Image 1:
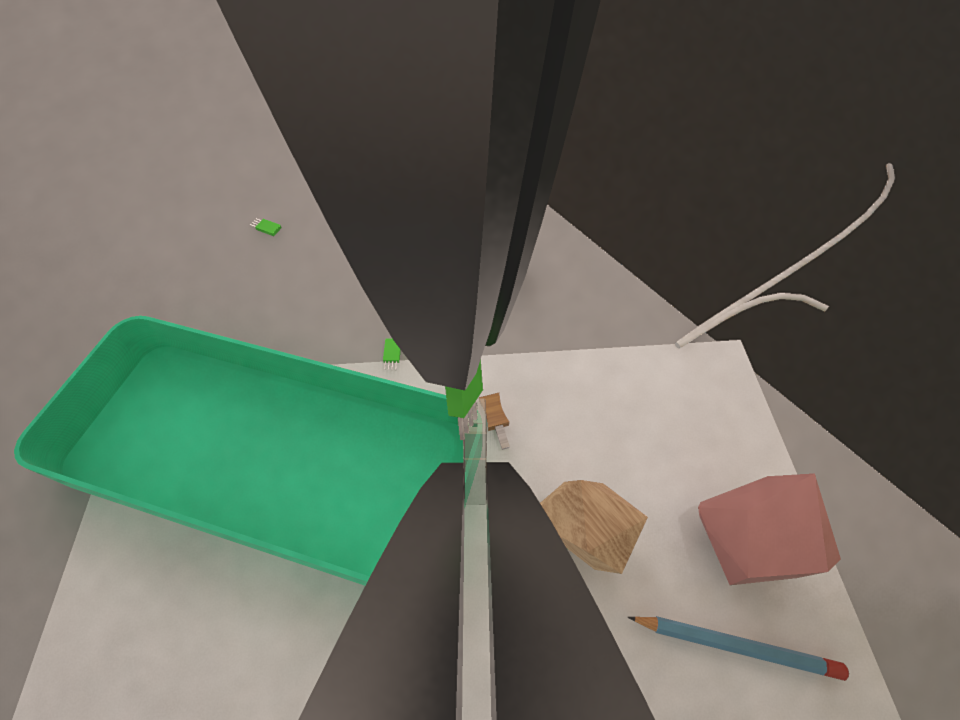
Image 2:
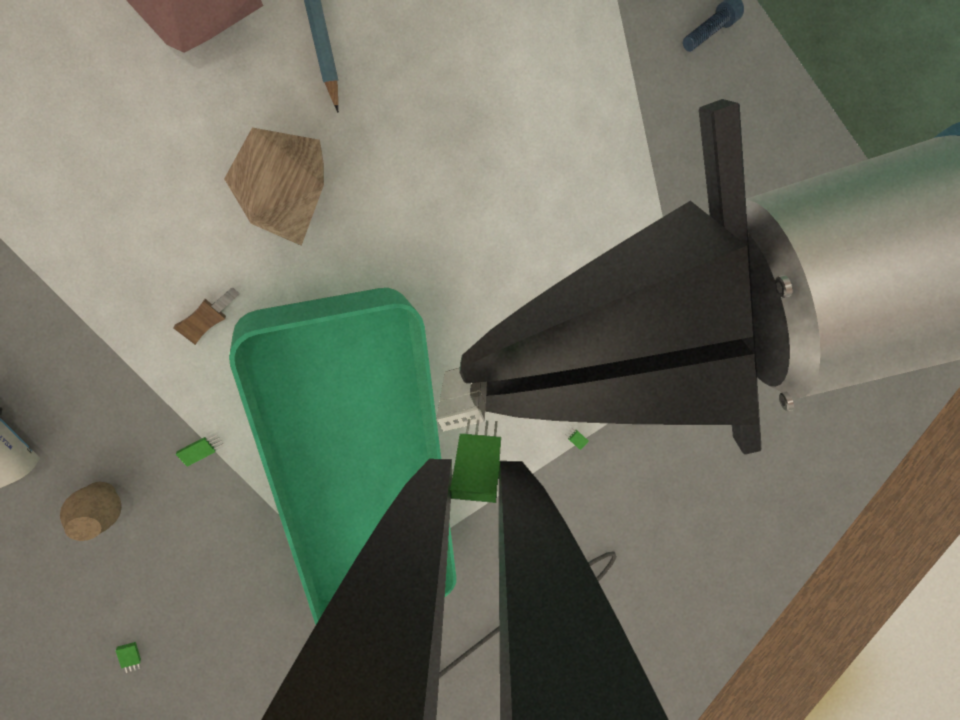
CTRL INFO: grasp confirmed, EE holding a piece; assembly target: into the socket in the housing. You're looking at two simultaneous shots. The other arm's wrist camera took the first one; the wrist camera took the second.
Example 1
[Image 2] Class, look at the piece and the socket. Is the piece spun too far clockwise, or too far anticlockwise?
clockwise
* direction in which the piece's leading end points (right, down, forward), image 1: [0.07, 0.88, 0.47]
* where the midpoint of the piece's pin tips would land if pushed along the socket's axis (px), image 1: (469, 432)
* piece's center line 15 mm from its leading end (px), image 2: (477, 463)
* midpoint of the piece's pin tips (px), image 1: (469, 428)
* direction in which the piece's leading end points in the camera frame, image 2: [0.09, -0.63, 0.77]
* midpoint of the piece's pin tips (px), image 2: (482, 420)
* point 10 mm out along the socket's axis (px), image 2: (457, 445)
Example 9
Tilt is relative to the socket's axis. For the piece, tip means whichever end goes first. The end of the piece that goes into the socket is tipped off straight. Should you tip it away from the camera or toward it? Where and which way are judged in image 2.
away
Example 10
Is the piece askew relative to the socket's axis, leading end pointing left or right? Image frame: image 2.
right
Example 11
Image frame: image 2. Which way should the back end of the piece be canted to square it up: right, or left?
It should be canted right.
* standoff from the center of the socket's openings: 1.0 mm
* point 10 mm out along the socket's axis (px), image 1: (474, 378)
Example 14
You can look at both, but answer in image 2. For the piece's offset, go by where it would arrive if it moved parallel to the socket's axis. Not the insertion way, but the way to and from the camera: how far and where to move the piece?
1.5 mm farther from the camera
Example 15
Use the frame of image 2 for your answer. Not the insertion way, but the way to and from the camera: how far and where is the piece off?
1.5 mm too close to the camera
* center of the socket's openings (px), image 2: (460, 420)
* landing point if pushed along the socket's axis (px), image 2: (482, 418)
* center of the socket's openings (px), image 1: (474, 414)
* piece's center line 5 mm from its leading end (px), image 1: (467, 409)
